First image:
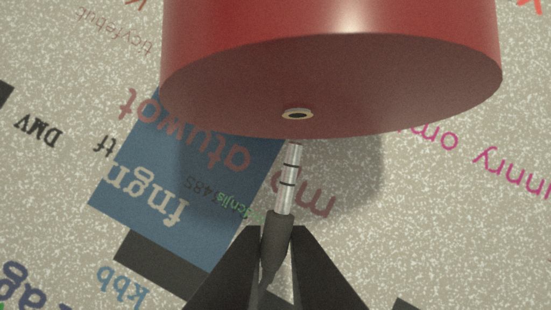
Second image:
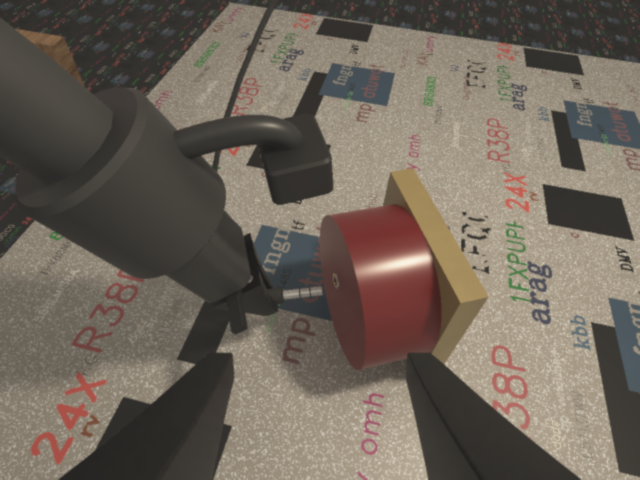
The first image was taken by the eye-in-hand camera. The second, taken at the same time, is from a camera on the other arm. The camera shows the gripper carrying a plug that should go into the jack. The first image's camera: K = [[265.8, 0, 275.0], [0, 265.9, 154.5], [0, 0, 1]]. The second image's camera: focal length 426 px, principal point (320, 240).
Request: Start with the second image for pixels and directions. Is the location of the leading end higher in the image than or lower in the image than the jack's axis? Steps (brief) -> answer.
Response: Leading end at (323, 290), jack at (335, 280)
Gap along the axis ≈ 8.2 mm
Pushed straight in, it lands at (334, 288)
Its miss has a component of 7.1 px toward the bottom of the picture
Scale that way ≈ 1.4 px/mm
Offset = 7.1 / 1.4 = 5.1 mm
So: Lower
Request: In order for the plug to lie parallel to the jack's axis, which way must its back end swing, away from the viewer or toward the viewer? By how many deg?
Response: Toward, 15 degrees
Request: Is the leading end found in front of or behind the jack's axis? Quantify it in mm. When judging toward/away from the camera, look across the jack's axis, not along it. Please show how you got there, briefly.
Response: The second image: leading end at (323, 290), jack at (335, 280)
The first image: leading end at (295, 141), jack at (297, 115)
Let g be the gap along the axis, d the offset away from the second image's camera, and s the offset downward in the second image
s ≈ 5.1 mm
In the second image it looks 9.8 mm out along the axis: 0.98 g + 0.21 d = 9.8
In the first image it looks -0.8 mm across the axis (right is positive): -0.59 d + 0.81 s = -0.8
Solving: g = 8.2 mm, d = 8.4 mm
So: Behind, 8.4 mm
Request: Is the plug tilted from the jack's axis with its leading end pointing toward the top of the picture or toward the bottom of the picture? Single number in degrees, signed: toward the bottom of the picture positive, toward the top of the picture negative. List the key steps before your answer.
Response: Leading end at (323, 290)
30 mm back along its center line: (282, 295)
If it were straight, that would be at (282, 298)
The difference has a component of 3.3 px toward the top of the picture
At about 1.4 px/mm, that's 3.3 / 1.4 = 2.4 mm
Its back end leans asin(2.4 / 30) = 5° that way, so its leading end points toward the bottom of the picture
So: 5
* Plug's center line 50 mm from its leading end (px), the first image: (271, 261)
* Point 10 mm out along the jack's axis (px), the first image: (297, 142)
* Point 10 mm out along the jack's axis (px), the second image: (321, 283)
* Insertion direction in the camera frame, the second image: [0.97, -0.17, 0.19]
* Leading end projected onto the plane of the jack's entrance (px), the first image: (295, 121)
